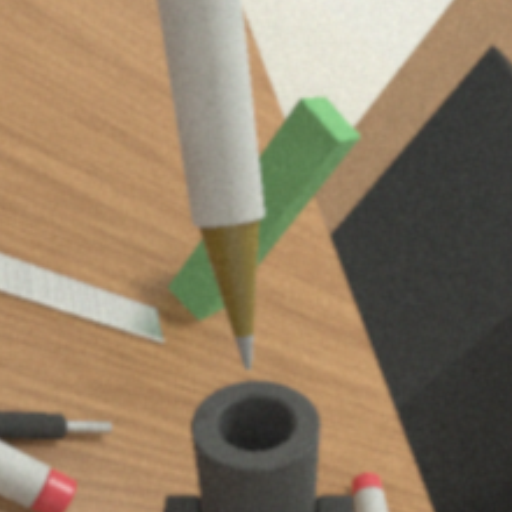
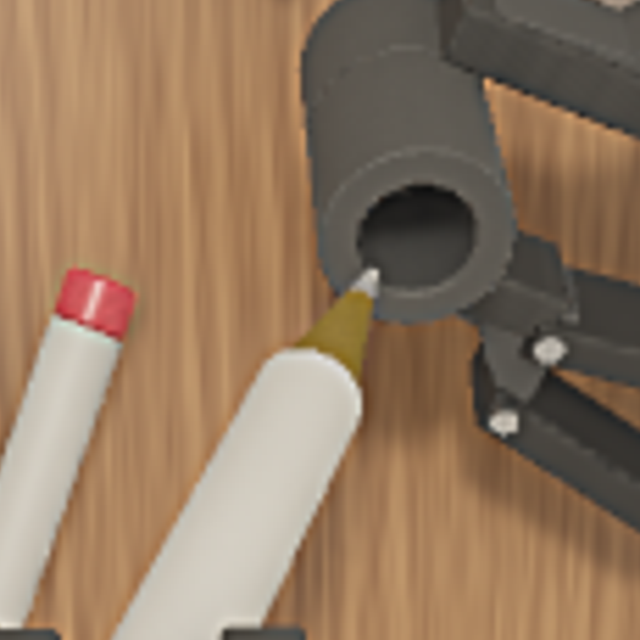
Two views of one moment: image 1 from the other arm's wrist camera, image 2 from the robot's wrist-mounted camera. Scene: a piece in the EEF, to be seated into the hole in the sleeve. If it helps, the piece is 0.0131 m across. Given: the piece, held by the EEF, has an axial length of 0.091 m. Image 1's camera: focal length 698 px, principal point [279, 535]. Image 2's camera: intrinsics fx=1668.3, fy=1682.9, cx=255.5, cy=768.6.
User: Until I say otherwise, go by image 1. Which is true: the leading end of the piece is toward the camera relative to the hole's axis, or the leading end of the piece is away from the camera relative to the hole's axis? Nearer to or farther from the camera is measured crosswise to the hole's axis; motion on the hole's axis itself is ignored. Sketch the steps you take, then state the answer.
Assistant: Image 1: leading end at [248, 369], hole at [255, 421]
Image 2: leading end at [373, 272], hole at [417, 241]
Let g be the gap along the axis, d the offset away from image 1's camera, and s the offset to the right in image 1
s ≈ -1.1 mm
In image 1 it looks 10.5 mm out along the axis: 0.73 g + 0.68 d = 10.5
In image 2 it looks 2.5 mm out along the axis: 0.56 g - 0.43 d - 0.71 s = 2.5
Solving: g = 8.2 mm, d = 6.7 mm
Answer: Away

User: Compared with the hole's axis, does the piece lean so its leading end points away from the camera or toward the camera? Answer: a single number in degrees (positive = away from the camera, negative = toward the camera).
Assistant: -20

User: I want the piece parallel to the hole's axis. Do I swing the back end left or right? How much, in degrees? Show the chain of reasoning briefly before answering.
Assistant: Leading end at [248, 369]
50 mm back along its center line: [209, 73]
If it were straight, that would be at [236, 93]
The difference has a component of 28.2 px left
At about 6.49 px/mm, that's 28.2 / 6.49 = 4.3 mm
Its back end leans asin(4.3 / 50) = 5° that way, so its leading end points right
Answer: 5 degrees right
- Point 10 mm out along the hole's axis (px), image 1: [254, 383]
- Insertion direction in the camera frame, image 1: [0.00, 0.61, 0.79]
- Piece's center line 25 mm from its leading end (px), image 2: [316, 383]
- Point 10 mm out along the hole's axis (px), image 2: [425, 286]
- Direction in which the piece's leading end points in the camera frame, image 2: [0.32, -0.71, 0.62]
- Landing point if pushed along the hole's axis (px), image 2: [368, 236]
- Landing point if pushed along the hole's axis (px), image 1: [249, 400]

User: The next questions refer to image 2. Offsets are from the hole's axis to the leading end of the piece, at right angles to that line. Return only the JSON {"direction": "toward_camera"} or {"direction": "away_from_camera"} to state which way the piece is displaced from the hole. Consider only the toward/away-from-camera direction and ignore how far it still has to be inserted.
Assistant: {"direction": "toward_camera"}

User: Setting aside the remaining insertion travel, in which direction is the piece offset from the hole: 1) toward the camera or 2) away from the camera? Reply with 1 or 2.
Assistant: 1

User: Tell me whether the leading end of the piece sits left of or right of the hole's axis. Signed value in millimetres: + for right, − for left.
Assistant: -6.3

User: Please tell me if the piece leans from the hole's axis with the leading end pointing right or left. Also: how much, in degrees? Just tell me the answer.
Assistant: 20 degrees right

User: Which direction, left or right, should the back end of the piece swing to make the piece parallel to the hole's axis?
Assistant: Right
